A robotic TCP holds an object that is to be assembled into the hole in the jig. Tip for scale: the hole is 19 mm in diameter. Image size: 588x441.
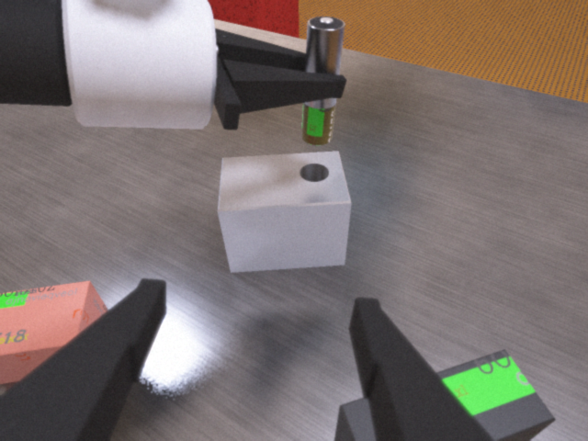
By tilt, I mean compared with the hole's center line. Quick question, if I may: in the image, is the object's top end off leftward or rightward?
It is off 3° rightward.
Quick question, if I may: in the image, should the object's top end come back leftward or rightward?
It should come back 3° leftward.
